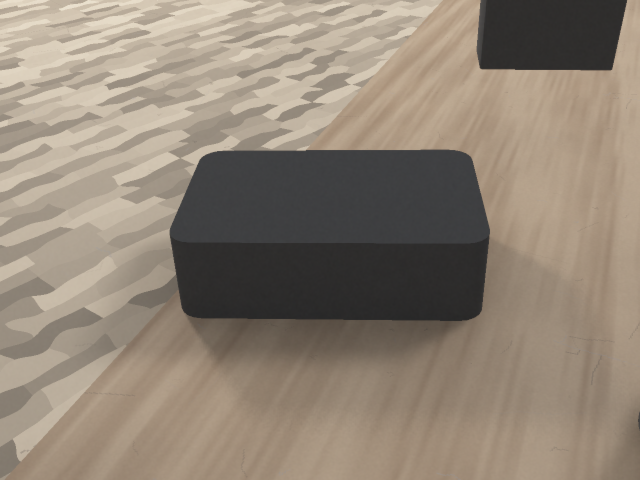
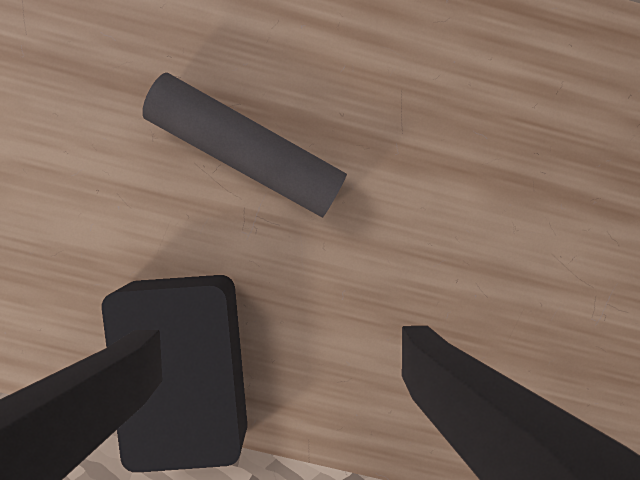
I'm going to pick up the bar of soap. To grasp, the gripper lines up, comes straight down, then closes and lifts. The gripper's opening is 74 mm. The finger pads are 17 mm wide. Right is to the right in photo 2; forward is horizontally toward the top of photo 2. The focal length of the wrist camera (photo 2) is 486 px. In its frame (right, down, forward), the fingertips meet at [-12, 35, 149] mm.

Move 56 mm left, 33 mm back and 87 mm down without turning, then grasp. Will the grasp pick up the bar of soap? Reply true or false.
true

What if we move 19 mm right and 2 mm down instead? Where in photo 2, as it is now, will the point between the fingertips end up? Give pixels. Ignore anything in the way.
[343, 351]

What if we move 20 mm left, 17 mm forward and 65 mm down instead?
[245, 262]

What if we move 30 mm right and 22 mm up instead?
[389, 383]

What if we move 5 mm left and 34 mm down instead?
[274, 322]

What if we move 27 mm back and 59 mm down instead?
[290, 366]

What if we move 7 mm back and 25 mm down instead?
[286, 348]

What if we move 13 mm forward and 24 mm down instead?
[285, 293]

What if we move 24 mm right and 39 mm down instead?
[350, 317]
